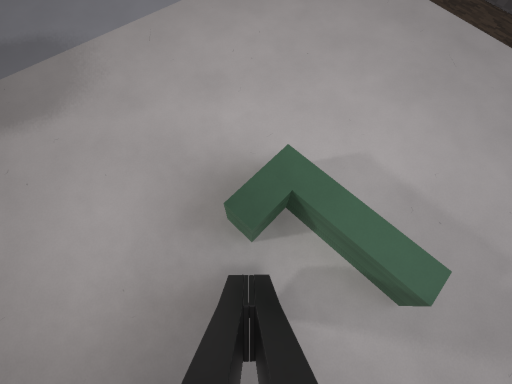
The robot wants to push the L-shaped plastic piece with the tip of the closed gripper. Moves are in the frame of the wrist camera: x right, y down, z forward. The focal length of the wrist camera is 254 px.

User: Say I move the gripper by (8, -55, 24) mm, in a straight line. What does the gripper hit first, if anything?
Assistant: The L-shaped plastic piece

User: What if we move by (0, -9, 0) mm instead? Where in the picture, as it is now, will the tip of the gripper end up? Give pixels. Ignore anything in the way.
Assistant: (248, 278)

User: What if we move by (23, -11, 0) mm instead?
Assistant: (297, 274)
